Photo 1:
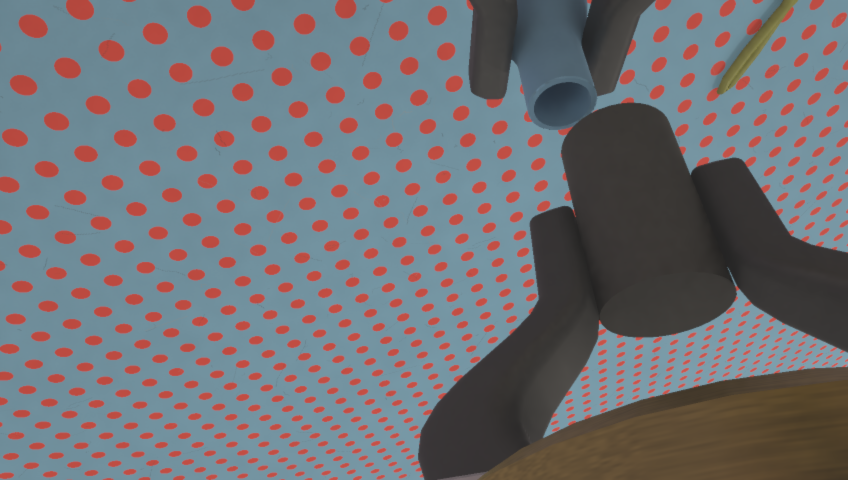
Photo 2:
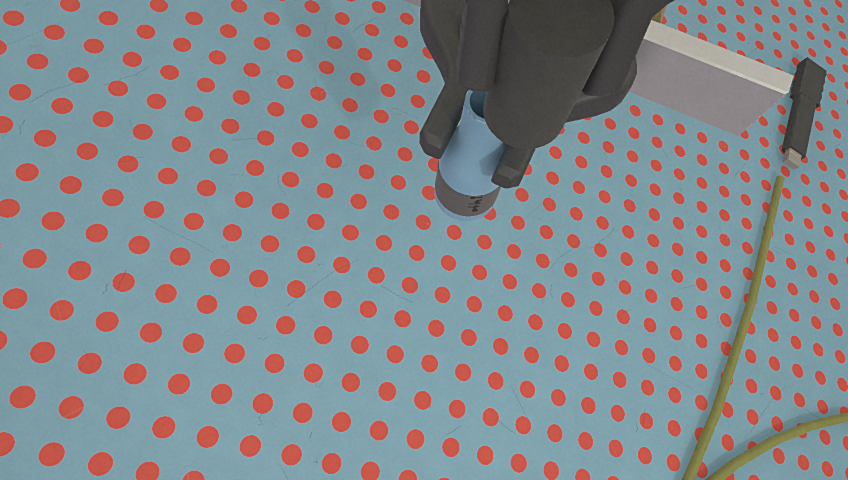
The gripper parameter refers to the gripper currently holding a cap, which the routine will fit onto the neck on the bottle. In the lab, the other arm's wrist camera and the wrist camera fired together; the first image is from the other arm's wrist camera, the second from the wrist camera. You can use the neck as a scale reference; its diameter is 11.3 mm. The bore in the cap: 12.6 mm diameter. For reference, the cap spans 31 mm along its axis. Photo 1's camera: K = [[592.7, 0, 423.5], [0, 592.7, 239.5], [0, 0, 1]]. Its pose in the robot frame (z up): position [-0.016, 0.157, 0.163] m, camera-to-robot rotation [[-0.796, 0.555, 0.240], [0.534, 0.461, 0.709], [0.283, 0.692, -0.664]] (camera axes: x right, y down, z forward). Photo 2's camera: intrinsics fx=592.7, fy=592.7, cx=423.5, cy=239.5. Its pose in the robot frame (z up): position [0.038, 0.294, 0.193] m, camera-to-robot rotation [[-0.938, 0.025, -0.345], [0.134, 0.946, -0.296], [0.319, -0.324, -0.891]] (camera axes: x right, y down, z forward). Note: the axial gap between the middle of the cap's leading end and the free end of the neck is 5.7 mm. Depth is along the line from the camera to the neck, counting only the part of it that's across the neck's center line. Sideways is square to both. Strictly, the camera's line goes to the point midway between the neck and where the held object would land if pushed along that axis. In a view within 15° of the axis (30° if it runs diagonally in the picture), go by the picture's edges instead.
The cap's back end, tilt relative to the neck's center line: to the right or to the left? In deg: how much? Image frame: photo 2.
0°
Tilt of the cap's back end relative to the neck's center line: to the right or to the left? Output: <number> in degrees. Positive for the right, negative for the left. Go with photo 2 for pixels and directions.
0
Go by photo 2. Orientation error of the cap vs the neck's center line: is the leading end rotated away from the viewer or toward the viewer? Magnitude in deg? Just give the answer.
away, 1°
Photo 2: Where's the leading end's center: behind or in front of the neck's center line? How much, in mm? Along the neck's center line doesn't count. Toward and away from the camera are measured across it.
in front, 4 mm
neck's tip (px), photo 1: (562, 105)
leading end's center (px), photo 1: (614, 142)
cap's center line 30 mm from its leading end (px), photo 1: (664, 303)
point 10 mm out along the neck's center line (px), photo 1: (573, 148)
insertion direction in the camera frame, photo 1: [-0.04, -0.80, 0.60]
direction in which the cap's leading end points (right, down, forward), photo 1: [-0.03, -0.81, 0.59]
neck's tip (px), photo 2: (490, 102)
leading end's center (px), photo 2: (523, 113)
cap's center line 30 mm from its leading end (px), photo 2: (560, 15)
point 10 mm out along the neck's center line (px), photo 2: (497, 74)
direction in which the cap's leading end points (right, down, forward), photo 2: [-0.04, 0.33, 0.94]
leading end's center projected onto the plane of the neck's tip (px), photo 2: (518, 127)
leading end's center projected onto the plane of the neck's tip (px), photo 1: (606, 118)
